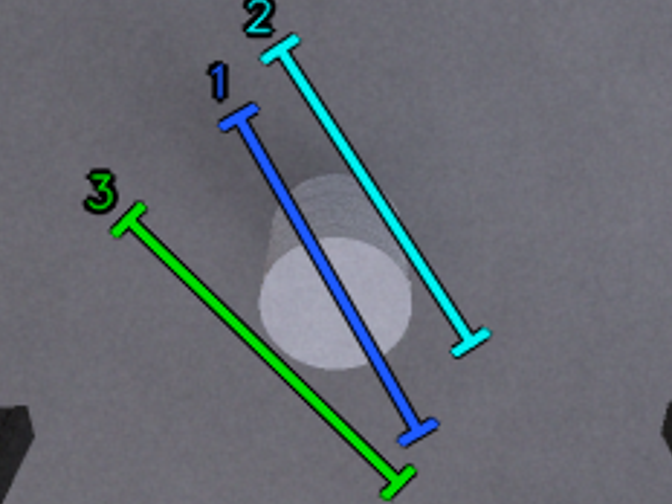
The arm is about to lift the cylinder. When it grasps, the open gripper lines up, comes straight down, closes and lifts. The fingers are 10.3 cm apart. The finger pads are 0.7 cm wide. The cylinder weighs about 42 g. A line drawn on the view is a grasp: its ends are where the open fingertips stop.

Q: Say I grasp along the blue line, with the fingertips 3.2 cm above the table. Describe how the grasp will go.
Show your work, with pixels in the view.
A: Open fingertips: (238, 117) and (418, 432)
Way in: clear.
The fingers overlap it by 0.9 cm from their tips.
Width at the pads: 3.7 cm
Once gripped, the pads press on it head-on.
Weight: about 42 g
Center of mass: (336, 268), 0.0 cm horizontally from the middle of where it's gripped
The pads can hold that.
Answer: It's held firmly, and lifts cleanly.
